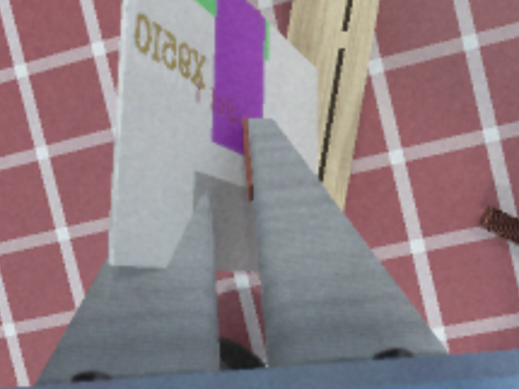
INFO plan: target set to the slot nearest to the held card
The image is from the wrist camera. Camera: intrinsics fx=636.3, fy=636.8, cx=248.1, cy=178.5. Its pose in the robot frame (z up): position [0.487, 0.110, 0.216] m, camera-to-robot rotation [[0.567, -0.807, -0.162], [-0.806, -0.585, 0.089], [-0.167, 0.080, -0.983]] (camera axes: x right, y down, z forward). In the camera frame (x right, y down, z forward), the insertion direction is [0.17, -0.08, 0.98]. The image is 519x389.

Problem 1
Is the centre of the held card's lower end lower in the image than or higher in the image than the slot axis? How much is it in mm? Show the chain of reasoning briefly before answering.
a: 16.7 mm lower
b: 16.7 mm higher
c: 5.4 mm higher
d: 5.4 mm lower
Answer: Tip at (315, 170), slot at (325, 148)
Gap along the axis ≈ 9.7 mm
Pushed straight in, it lands at (318, 168)
Its miss has a component of 19.6 px toward the bottom of the picture
Scale that way ≈ 3.65 px/mm
Offset = 19.6 / 3.65 = 5.4 mm
So: d
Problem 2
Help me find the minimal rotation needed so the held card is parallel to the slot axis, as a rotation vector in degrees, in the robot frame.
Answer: [20, -2, 0]
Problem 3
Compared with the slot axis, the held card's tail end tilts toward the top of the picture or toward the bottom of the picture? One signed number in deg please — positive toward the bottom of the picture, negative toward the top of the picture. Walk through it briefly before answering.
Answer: Tip at (315, 170)
50 mm back along its center line: (232, 127)
If it were straight, that would be at (298, 188)
The difference has a component of 60.5 px toward the top of the picture
At about 5.37 px/mm, that's 60.5 / 5.37 = 11.3 mm
Its tail end leans asin(11.3 / 50) = 13° that way, so its tip points toward the bottom of the picture
So: -13
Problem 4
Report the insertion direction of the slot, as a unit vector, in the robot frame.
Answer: [0.00, 0.00, -1.00]
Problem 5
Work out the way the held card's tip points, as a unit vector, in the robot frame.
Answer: [-0.04, -0.34, -0.94]
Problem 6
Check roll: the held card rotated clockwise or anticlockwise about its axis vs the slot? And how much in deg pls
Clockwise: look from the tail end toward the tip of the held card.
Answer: anticlockwise, 12°
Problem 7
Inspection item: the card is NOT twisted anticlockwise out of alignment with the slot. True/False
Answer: False
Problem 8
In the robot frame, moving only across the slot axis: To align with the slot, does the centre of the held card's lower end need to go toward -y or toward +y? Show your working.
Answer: Move to the right ≈ 1.9 mm, along [0.58, -0.82, 0.00]
Move toward the bottom of the picture ≈ -5.4 mm, along [-0.82, -0.58, 0.00]
y: 1.9 × -0.82 + -5.4 × -0.58 = 1.6 mm
So: +y
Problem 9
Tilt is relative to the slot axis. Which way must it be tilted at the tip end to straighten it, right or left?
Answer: left
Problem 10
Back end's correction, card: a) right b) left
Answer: a
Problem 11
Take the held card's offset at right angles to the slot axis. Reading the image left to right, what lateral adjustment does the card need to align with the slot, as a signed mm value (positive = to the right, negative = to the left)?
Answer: +1.9 mm
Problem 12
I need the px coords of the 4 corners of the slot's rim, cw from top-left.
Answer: (338, 50), (344, 51), (312, 243), (306, 242)
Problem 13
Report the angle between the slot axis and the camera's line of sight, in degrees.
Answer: 3°
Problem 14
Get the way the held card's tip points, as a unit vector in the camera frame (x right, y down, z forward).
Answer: [0.41, 0.15, 0.90]
